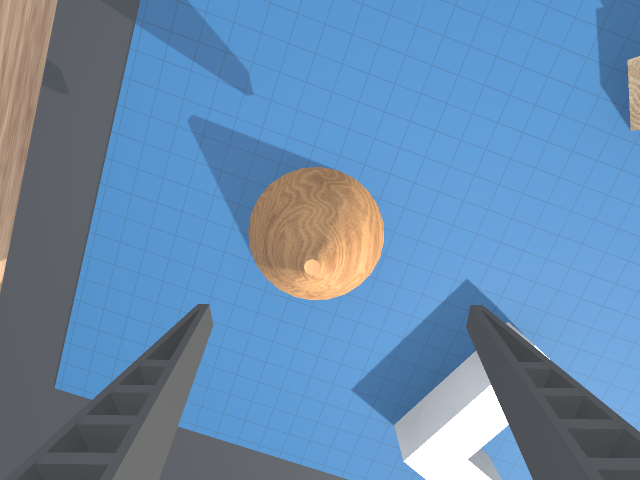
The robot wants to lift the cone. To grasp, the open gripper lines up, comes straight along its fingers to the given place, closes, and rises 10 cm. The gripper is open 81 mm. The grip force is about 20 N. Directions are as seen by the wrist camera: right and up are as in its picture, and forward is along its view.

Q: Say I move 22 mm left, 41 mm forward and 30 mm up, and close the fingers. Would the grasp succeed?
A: No.

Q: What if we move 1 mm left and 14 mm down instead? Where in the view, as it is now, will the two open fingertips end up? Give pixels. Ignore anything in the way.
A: [207, 360] and [464, 361]

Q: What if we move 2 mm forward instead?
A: [212, 313] and [466, 314]
